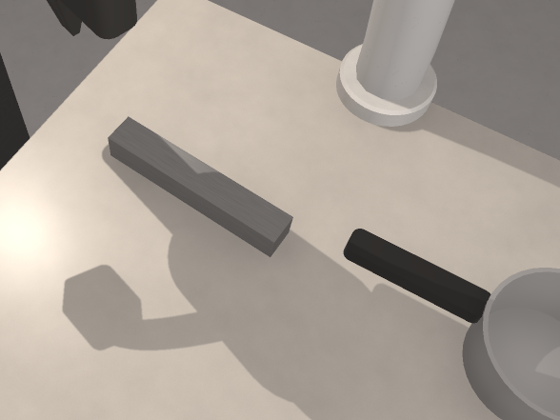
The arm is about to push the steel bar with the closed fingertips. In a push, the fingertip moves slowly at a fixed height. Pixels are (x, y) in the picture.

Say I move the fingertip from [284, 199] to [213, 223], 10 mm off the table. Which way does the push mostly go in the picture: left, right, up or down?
left

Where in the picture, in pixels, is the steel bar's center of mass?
[196, 184]

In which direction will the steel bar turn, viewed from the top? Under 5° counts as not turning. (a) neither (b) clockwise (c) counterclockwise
b
